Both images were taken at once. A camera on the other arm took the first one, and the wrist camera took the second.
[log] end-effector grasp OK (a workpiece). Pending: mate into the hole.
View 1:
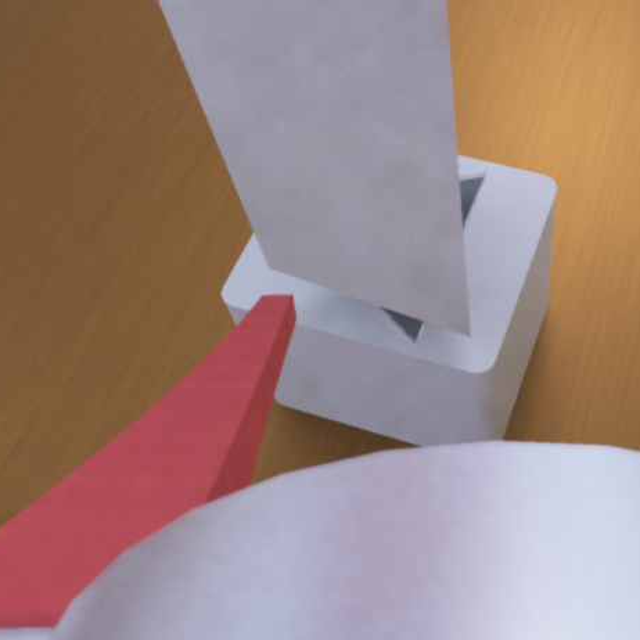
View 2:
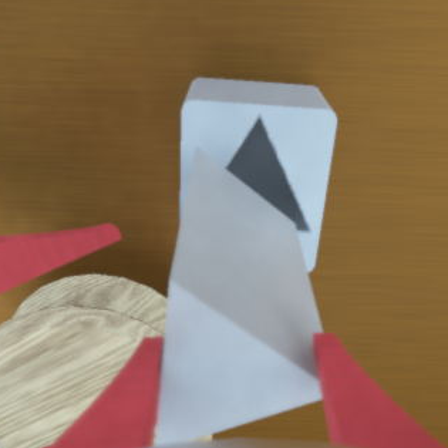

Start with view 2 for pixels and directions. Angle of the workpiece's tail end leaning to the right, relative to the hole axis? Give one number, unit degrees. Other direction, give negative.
0
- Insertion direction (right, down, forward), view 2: [0.00, -0.56, 0.83]
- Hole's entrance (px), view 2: (253, 193)
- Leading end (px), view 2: (225, 214)
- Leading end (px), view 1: (394, 252)
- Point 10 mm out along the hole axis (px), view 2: (253, 203)
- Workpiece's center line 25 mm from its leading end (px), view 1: (376, 158)
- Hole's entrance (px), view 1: (394, 237)
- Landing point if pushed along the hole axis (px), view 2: (225, 205)

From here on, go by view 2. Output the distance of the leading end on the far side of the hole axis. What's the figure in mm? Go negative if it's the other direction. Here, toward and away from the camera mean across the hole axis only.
4

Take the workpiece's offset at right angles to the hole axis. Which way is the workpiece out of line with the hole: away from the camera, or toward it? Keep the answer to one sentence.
It is out of line away from the camera.
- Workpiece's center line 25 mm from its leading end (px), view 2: (224, 244)
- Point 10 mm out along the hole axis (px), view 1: (388, 205)
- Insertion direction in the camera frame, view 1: [0.02, 0.51, 0.86]

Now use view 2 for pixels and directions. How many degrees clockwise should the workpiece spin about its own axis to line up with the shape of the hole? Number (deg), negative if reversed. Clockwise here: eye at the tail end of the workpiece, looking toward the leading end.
26

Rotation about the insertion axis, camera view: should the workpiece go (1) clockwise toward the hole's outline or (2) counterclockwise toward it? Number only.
1
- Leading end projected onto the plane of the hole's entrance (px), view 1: (399, 278)
